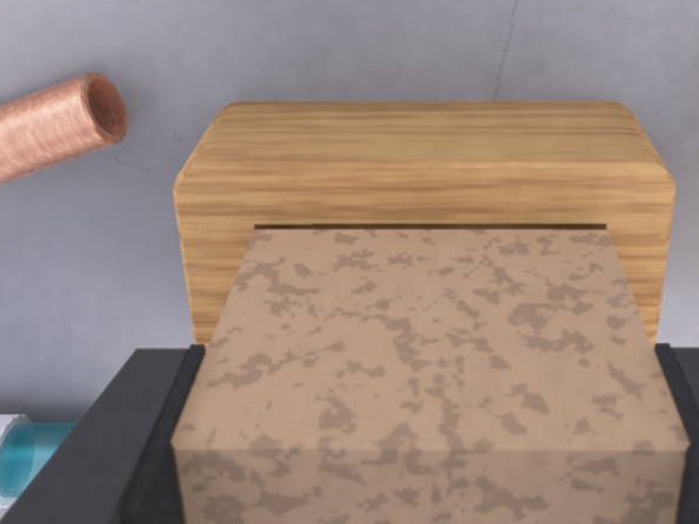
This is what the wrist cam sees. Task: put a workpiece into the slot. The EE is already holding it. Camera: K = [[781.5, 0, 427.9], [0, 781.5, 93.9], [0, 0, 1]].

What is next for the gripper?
It's lined up and straight, so push it straight in.
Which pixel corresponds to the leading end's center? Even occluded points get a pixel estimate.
(431, 275)
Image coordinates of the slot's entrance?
(430, 272)
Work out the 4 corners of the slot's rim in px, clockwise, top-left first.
(253, 223), (607, 223), (598, 318), (263, 319)
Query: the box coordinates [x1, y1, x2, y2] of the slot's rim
[253, 223, 607, 319]
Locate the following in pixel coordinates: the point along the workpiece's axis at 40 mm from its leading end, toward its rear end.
(429, 504)
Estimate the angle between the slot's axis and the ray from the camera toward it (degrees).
35 deg
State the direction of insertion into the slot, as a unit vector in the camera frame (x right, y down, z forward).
[0.00, -0.37, 0.93]
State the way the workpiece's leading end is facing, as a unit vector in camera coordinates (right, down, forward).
[0.01, -0.37, 0.93]
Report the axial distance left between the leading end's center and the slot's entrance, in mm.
1.2 mm
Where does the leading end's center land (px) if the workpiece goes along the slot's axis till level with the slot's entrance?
(431, 270)
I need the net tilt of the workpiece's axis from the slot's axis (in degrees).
0 deg
